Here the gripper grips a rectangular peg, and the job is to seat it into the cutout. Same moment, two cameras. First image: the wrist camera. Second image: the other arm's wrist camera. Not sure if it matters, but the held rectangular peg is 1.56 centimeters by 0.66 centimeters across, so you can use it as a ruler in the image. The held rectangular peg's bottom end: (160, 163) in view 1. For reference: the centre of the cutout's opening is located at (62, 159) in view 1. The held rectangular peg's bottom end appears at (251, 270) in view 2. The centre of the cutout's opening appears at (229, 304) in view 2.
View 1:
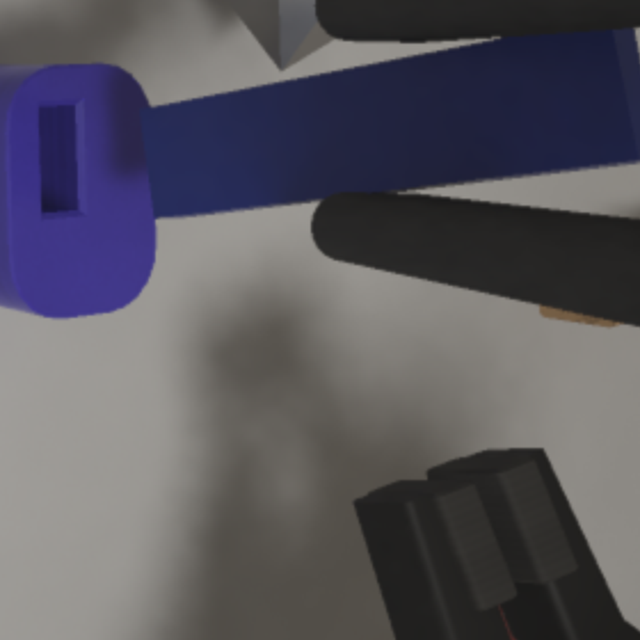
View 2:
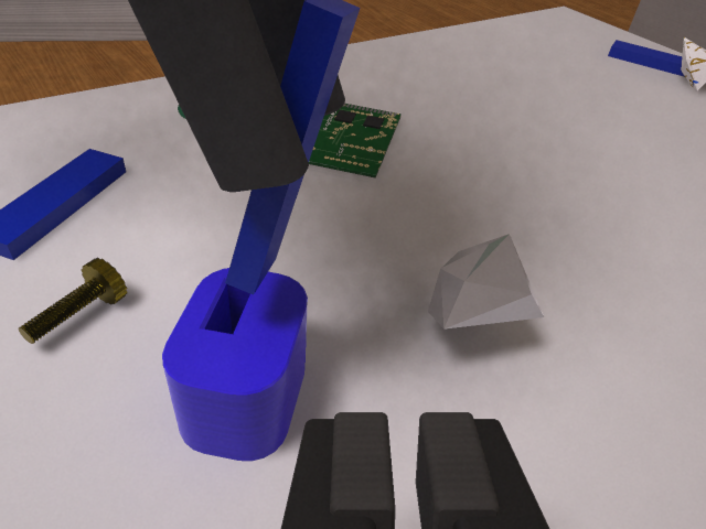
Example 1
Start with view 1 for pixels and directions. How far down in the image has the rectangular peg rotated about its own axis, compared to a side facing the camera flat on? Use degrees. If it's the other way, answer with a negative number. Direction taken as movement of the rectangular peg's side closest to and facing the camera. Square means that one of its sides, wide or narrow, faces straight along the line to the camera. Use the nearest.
-5.8
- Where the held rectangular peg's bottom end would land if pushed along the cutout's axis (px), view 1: (95, 159)
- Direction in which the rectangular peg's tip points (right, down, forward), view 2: [-0.34, 0.78, 0.53]
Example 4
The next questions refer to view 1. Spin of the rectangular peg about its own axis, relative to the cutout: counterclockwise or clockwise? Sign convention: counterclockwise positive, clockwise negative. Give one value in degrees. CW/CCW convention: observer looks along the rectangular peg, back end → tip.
-3.6
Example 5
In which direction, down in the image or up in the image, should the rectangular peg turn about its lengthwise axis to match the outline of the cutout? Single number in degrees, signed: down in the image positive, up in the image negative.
3.6
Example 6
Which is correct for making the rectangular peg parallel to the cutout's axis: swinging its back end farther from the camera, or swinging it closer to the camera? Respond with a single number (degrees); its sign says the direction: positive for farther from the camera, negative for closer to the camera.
-12.5
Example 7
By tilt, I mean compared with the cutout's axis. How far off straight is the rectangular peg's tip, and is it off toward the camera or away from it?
12.5°, toward the camera
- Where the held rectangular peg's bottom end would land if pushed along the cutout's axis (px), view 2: (254, 310)
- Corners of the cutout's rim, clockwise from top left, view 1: (42, 106), (79, 104), (82, 210), (45, 213)
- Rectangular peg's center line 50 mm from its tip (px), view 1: (550, 102)
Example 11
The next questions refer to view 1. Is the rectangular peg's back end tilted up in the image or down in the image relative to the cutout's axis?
Up
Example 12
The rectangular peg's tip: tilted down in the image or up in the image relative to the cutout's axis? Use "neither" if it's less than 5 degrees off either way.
Down
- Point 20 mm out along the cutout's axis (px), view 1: (161, 166)
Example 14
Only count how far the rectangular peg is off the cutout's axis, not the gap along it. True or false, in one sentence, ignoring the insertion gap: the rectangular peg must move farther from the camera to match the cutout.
False, it must not move farther from the camera.
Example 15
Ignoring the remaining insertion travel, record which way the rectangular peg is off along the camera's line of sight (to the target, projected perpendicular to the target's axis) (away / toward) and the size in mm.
Away, 6.3 mm
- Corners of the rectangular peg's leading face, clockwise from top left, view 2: (250, 248), (275, 259), (253, 295), (225, 283)
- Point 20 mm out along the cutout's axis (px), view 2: (223, 242)
